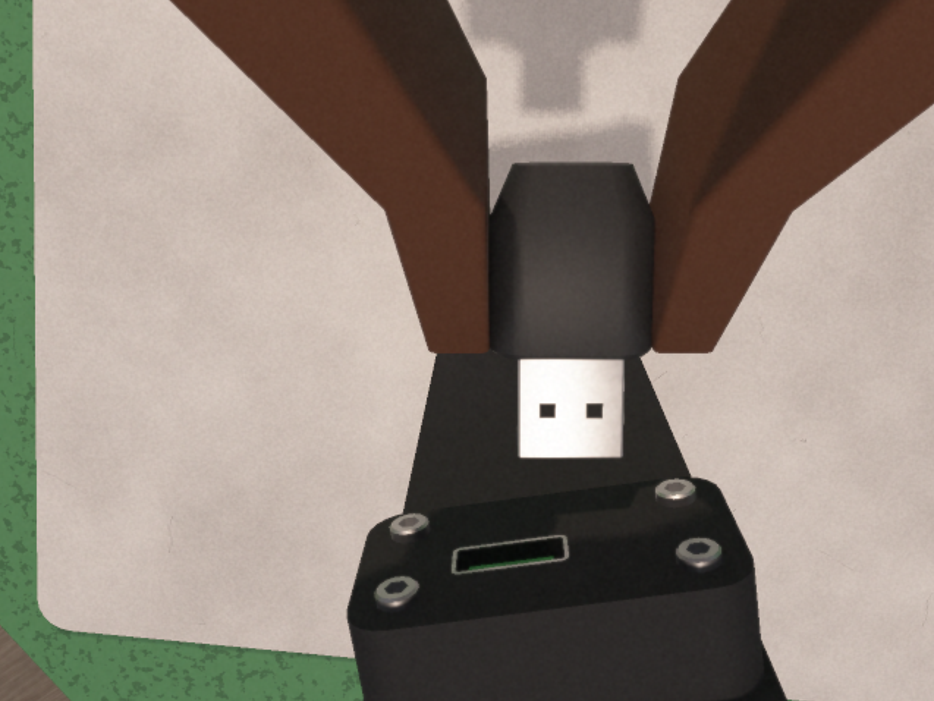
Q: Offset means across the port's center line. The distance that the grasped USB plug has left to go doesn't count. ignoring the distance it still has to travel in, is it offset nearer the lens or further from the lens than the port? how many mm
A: further from the lens, 5 mm
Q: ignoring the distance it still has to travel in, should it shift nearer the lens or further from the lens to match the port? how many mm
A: nearer the lens, 5 mm
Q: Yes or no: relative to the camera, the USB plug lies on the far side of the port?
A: Yes
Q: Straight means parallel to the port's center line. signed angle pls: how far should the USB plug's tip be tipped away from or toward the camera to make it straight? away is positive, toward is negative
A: +4°
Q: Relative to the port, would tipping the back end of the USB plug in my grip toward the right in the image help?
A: No
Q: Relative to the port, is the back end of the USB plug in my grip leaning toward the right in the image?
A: Yes
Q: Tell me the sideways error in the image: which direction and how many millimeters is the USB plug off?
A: Right, 8 mm
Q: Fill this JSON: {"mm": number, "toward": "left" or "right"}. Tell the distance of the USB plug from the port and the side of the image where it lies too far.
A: {"mm": 8, "toward": "right"}
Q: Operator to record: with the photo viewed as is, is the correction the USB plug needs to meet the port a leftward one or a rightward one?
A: Leftward
